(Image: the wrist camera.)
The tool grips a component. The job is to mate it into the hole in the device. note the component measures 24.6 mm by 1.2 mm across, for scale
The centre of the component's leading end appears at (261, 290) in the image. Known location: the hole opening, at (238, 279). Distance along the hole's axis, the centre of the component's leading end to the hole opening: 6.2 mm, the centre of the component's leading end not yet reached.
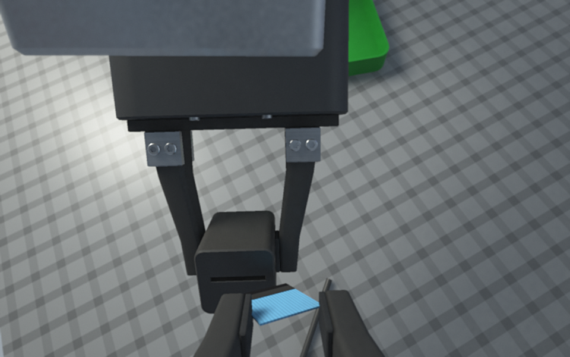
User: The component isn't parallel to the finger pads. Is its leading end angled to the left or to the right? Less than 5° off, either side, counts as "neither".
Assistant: Left

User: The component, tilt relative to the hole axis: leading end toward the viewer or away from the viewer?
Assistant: Away

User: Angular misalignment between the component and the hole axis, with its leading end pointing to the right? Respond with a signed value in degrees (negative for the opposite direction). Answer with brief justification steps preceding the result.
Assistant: Leading end at (261, 290)
30 mm back along its center line: (288, 311)
If it were straight, that would be at (257, 348)
The difference has a component of 26.6 px to the right
At about 2.76 px/mm, that's 26.6 / 2.76 = 9.6 mm
Its rear end leans asin(9.6 / 30) = 19° that way, so its leading end points to the left
Answer: -19

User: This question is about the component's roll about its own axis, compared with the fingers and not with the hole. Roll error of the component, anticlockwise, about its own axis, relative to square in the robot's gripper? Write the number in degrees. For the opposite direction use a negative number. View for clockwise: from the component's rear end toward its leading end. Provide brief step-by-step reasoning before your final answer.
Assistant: Across its leading end, its midline runs from (235, 297) to (286, 284)
Square in the fingers, that would run from (235, 294) to (286, 286)
So it's rolled about 5° anticlockwise
Answer: 5

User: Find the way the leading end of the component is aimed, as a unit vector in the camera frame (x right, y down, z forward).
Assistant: [-0.40, 0.09, 0.91]

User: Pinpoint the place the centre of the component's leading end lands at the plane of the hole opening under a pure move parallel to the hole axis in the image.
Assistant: (262, 281)

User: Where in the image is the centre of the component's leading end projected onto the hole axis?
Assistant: (236, 288)
